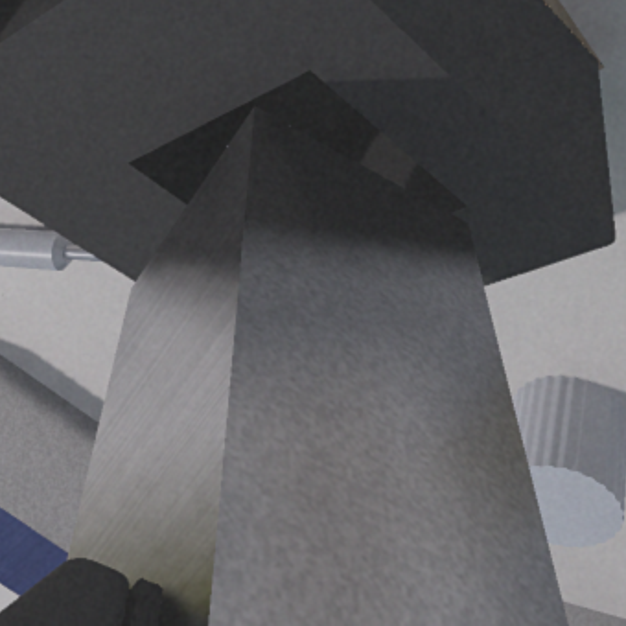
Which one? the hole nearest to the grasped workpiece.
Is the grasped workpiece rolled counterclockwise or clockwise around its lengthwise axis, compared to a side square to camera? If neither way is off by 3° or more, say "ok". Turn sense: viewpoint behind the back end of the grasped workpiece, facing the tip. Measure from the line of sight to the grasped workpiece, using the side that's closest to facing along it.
Clockwise
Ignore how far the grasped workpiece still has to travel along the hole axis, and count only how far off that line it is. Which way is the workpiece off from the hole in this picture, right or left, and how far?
Right, 1.4 mm
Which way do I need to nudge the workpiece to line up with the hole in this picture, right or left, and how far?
Left, 1.4 mm
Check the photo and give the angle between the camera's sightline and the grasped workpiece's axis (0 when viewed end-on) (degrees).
35°
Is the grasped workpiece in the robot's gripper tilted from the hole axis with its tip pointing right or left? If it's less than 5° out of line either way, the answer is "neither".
neither
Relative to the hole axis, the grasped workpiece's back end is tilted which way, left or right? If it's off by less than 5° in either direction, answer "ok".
ok
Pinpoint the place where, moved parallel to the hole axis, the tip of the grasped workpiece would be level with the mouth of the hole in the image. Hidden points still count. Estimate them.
[307, 173]
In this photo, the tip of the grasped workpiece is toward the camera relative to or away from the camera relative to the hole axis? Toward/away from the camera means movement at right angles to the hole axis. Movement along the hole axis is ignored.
Toward
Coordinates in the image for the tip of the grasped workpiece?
[297, 256]
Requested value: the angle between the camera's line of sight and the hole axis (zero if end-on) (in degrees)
54°
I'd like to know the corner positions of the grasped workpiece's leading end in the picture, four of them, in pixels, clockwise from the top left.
[254, 105], [468, 223], [334, 388], [130, 288]
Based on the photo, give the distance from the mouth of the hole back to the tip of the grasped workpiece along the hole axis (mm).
15.7 mm
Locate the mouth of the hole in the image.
[297, 184]
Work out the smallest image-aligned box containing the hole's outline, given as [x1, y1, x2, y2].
[127, 70, 467, 275]
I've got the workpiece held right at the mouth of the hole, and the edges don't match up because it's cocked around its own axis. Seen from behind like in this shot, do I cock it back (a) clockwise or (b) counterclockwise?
a
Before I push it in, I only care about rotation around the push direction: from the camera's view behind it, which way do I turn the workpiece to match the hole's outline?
Clockwise
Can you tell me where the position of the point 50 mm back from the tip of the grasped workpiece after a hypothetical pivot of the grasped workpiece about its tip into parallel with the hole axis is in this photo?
[252, 608]
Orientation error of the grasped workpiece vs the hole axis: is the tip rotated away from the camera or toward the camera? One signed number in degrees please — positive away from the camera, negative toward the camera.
23
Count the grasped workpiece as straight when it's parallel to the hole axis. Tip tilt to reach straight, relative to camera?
23° toward the camera.
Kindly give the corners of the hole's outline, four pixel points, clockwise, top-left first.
[127, 163], [309, 70], [467, 206], [287, 275]
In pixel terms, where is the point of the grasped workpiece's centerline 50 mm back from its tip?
[294, 520]
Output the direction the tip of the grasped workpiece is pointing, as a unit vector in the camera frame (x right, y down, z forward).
[0.00, -0.43, 0.90]
